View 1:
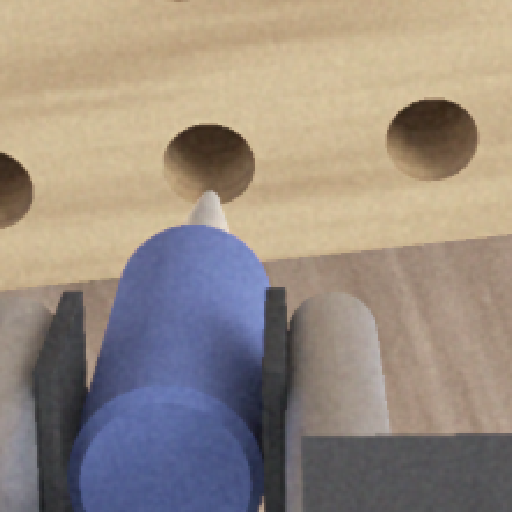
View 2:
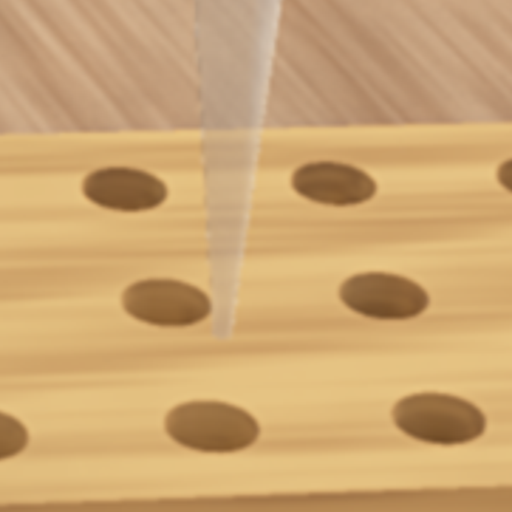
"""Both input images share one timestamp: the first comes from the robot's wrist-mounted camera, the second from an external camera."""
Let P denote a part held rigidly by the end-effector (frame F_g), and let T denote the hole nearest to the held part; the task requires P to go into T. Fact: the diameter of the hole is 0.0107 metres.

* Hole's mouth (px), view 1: (208, 165)
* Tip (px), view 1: (209, 199)
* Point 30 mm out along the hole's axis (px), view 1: (205, 298)
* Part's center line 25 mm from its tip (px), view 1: (201, 254)
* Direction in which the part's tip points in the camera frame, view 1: [0.00, -0.28, 0.96]
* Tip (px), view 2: (221, 336)
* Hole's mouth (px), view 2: (211, 426)
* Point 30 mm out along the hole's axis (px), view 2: (236, 191)
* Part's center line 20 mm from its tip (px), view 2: (229, 159)
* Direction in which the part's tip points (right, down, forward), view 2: [-0.03, 0.97, 0.24]
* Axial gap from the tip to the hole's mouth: 0.011 m
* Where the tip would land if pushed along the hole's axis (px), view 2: (212, 419)
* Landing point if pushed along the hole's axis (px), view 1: (210, 154)

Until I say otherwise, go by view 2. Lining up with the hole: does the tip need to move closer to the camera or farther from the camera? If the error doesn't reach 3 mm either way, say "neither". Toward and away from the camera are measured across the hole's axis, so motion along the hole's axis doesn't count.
neither

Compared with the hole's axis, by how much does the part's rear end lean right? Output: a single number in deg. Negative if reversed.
-3

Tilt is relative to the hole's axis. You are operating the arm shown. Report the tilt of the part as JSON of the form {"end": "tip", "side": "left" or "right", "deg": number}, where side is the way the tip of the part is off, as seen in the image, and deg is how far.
{"end": "tip", "side": "right", "deg": 3}

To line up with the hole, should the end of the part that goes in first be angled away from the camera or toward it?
away

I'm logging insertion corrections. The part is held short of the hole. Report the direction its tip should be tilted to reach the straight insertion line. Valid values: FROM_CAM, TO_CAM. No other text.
FROM_CAM

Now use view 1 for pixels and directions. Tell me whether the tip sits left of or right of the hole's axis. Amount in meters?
0.000 m
